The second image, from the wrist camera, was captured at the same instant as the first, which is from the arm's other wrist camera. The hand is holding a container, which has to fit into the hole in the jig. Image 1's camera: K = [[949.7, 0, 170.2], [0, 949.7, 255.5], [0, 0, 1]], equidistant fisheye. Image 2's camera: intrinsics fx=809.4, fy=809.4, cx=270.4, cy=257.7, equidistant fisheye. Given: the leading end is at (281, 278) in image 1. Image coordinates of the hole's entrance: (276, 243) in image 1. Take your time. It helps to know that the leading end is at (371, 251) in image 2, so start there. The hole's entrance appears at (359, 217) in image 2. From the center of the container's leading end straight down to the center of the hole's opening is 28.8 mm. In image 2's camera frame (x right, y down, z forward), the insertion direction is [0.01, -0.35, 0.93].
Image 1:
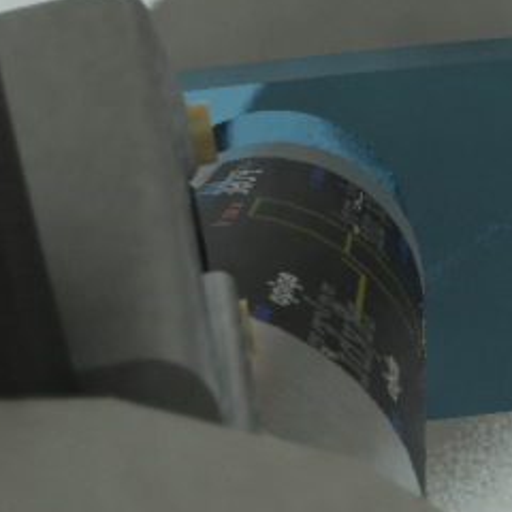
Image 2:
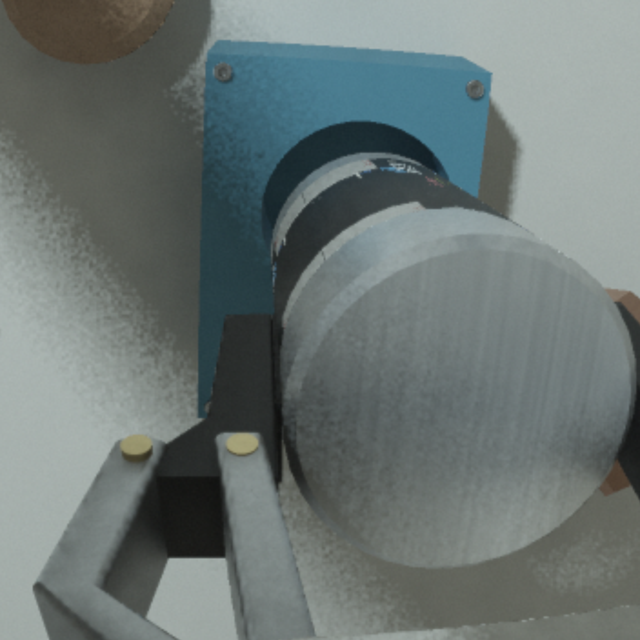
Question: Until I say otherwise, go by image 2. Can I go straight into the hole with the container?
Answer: No. Tilt the container's back end 4 degrees left and 6 degrees away from the camera, pivoting on its leading end. Then guide it straight in.
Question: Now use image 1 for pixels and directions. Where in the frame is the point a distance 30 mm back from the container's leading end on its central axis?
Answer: (259, 332)
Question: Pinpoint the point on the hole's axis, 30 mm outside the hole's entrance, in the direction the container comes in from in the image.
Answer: (275, 286)
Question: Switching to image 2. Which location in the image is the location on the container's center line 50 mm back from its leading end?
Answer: (400, 300)
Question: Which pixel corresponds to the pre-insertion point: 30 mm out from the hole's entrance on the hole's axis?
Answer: (368, 249)
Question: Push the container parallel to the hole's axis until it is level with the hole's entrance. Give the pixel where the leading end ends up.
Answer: (362, 221)
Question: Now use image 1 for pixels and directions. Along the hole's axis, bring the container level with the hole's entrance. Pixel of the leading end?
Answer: (281, 238)
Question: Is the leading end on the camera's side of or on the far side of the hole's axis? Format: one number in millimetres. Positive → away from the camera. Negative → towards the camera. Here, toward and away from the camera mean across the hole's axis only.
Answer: -1
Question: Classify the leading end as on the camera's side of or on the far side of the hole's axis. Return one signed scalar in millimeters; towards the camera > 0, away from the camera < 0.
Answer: 1
